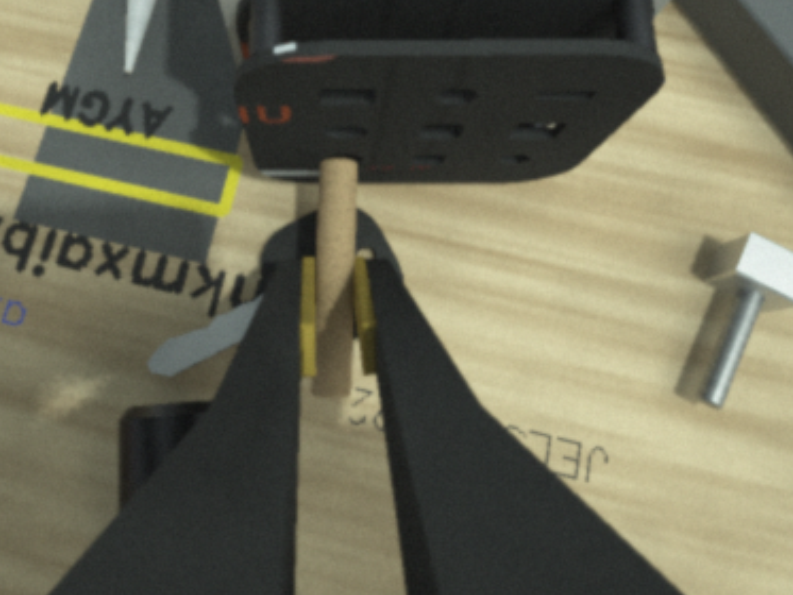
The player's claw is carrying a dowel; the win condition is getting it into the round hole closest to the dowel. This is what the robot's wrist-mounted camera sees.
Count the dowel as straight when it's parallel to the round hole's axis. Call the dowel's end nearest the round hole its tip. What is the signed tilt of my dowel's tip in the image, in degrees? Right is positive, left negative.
2°
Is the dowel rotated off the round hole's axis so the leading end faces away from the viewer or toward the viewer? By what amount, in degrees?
Toward, 4°
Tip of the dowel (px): (338, 162)
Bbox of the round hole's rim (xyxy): [323, 154, 362, 165]
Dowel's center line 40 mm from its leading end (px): (331, 386)
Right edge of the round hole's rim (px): (362, 159)
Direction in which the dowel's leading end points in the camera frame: [0.04, -0.97, 0.25]
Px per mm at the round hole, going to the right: 5.4
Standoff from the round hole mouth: 0.4 mm
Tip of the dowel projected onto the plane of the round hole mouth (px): (338, 160)
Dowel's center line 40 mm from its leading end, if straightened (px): (341, 387)
